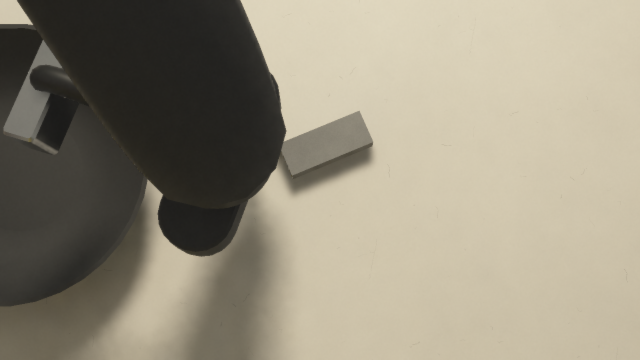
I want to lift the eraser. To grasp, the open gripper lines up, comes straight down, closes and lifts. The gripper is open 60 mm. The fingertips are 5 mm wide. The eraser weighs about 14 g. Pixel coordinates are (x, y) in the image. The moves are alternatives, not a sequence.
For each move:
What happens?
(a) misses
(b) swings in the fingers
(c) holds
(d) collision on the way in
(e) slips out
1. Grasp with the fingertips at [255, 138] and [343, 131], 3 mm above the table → d
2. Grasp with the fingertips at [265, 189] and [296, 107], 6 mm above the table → e
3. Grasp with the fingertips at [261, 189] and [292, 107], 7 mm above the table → e
